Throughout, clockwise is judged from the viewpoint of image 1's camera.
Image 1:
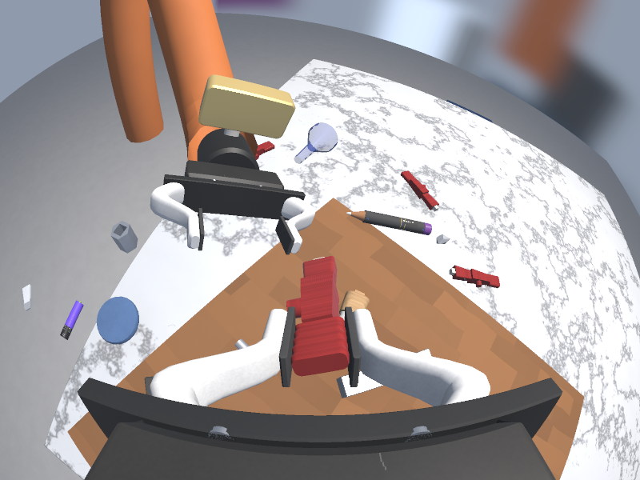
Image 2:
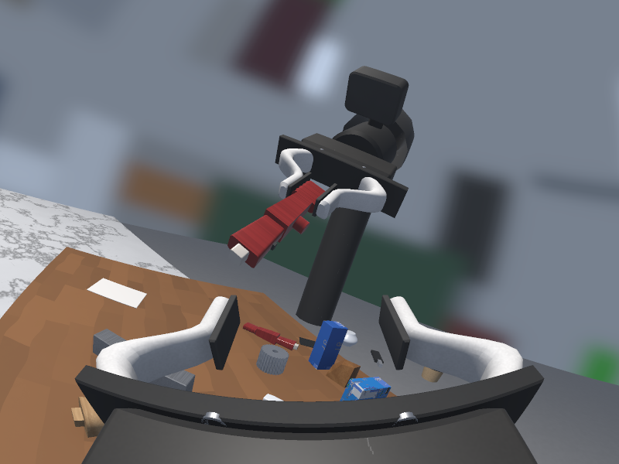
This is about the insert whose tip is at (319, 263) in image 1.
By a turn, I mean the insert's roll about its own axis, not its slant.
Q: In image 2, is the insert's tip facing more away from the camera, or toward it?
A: toward
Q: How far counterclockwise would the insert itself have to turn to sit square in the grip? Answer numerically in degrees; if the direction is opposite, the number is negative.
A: -13
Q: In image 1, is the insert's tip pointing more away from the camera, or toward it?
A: away
